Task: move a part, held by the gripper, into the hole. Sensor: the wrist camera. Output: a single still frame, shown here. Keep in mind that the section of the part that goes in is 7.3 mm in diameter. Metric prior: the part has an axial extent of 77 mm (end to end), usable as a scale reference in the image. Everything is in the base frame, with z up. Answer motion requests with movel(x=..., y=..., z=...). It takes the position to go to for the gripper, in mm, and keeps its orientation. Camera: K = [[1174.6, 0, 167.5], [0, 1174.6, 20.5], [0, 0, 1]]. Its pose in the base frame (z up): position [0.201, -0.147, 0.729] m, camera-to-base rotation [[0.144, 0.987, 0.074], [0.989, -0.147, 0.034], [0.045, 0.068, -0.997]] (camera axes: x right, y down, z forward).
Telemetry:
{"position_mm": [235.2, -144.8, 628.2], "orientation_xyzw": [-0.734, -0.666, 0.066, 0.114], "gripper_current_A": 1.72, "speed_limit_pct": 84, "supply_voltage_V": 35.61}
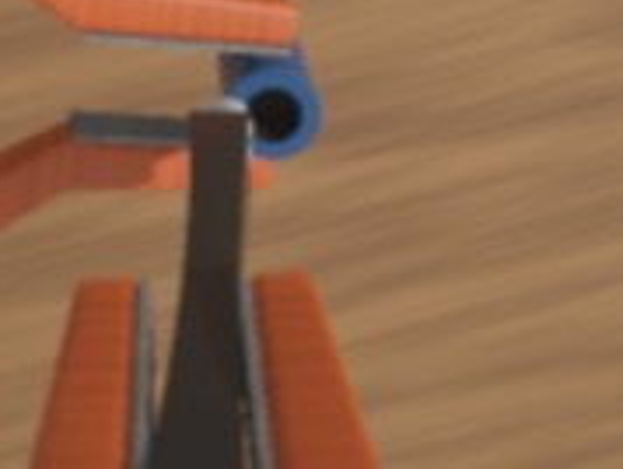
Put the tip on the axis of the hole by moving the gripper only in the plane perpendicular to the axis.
movel(x=235.3, y=-138.4, z=628.7)
